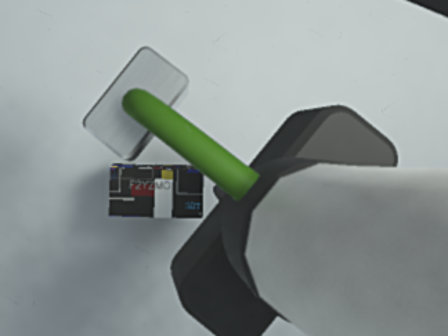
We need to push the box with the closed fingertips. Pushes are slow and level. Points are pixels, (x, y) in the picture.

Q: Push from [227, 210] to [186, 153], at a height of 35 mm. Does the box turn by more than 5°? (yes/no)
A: yes

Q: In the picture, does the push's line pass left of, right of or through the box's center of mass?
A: Right of it

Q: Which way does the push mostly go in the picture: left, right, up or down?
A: up
